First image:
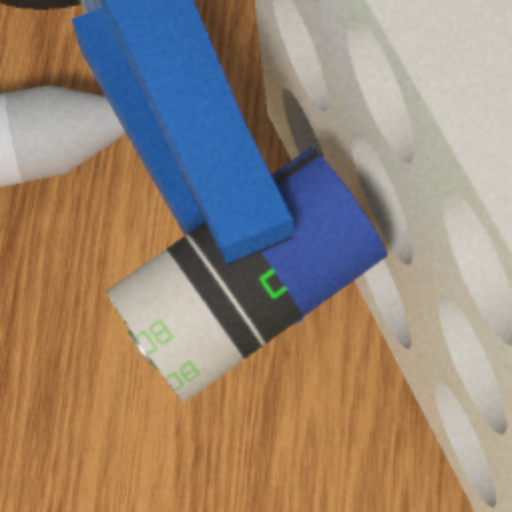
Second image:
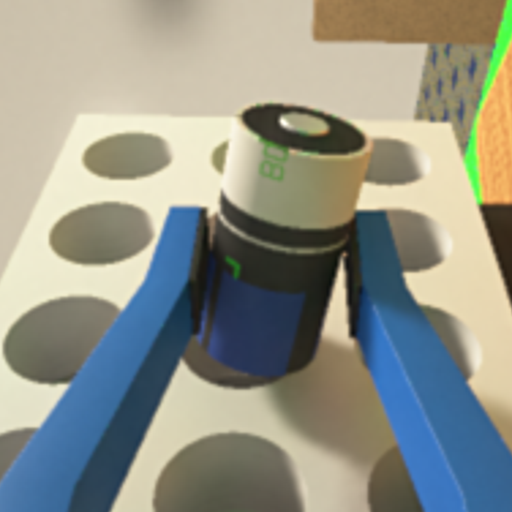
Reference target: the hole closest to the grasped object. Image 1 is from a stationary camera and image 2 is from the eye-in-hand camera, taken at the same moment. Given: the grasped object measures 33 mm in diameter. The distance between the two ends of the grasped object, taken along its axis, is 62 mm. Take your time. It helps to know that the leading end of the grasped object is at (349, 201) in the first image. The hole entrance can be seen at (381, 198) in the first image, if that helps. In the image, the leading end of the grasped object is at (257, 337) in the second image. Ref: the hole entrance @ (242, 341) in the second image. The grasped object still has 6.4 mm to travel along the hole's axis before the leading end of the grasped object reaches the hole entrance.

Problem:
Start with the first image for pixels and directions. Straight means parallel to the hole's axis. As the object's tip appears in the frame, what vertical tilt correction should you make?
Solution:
Tip tilted down
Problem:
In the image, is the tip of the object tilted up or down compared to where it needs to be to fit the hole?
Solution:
up
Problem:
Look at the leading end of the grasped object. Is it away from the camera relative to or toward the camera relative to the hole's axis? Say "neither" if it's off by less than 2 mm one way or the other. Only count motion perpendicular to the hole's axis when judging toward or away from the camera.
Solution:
away
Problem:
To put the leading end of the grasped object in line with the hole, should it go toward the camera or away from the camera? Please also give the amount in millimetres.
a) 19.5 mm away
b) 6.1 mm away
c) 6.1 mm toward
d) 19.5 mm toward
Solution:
c
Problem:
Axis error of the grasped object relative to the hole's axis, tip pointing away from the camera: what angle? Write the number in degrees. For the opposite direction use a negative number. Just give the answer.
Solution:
-5
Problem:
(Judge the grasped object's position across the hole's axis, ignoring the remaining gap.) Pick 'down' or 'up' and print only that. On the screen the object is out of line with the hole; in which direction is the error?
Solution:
up
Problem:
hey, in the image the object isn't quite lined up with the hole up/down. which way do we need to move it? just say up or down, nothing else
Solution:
down
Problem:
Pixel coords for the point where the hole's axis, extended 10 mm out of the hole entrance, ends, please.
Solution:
(344, 214)
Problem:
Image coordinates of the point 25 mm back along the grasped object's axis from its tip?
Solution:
(266, 260)
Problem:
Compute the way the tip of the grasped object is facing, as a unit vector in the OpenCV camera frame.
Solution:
[0.81, -0.57, 0.15]
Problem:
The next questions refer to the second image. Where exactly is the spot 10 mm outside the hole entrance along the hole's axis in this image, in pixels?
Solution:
(241, 315)
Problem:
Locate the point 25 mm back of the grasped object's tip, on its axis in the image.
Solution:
(274, 259)
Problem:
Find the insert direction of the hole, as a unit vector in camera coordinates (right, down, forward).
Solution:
[-0.01, 0.79, 0.61]
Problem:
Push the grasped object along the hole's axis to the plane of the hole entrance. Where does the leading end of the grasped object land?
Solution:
(257, 354)
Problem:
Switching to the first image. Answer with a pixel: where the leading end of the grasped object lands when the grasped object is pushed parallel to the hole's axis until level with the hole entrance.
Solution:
(373, 191)
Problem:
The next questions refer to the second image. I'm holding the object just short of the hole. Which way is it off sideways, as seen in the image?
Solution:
Right.
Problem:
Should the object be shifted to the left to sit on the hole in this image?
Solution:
Yes
